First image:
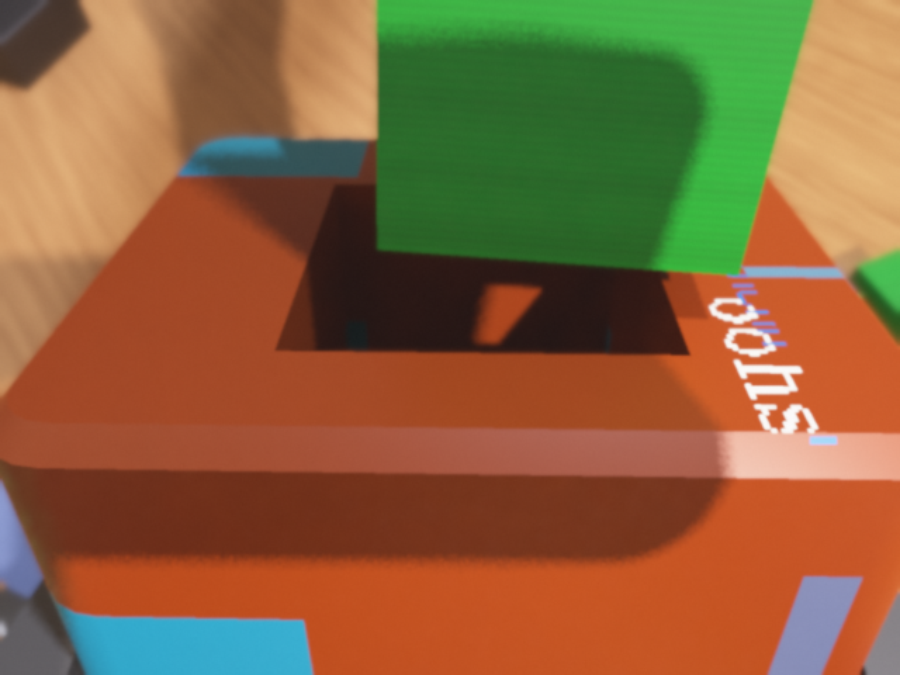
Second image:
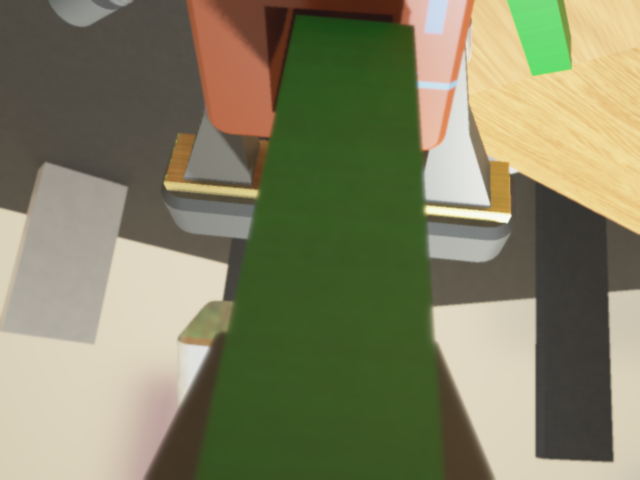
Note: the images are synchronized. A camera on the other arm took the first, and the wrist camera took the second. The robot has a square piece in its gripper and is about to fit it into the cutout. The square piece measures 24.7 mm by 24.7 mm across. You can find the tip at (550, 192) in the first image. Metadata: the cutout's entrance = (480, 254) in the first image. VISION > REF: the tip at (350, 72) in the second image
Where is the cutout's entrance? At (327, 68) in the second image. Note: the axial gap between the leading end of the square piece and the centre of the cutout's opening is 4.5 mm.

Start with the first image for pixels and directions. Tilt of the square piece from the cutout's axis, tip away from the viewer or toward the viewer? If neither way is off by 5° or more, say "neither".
neither

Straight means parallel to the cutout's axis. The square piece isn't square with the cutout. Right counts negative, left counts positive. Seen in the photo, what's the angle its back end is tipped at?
-3°

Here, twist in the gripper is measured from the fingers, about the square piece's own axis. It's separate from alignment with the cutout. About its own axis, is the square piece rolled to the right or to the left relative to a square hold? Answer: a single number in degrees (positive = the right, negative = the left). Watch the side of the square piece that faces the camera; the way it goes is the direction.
-2

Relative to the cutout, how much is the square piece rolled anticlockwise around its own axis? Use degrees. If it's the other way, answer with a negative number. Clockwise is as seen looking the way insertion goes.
-2

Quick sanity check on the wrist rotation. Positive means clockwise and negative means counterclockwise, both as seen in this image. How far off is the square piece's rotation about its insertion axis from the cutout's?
2°

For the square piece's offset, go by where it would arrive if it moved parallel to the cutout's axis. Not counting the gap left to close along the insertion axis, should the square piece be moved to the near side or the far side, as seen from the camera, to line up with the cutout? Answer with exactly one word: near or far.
near

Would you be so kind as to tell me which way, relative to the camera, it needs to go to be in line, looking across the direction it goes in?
Toward the camera

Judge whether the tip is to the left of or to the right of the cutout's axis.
Right
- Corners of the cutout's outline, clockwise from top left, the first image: (334, 184), (625, 186), (690, 355), (274, 351)
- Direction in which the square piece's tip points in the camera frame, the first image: [-0.05, 0.84, 0.54]
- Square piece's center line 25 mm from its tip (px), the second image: (344, 142)
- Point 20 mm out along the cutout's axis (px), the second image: (316, 121)
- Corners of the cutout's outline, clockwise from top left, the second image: (264, 5), (394, 14), (383, 121), (272, 112)
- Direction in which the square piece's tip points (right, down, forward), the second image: [0.07, -0.74, 0.66]
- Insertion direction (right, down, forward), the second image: [0.12, -0.75, 0.65]
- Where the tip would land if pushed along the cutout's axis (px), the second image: (352, 61)
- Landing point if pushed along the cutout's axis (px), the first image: (546, 242)

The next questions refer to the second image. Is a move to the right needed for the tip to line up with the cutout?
No

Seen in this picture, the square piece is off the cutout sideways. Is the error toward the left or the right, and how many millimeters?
Toward the right, 5 mm
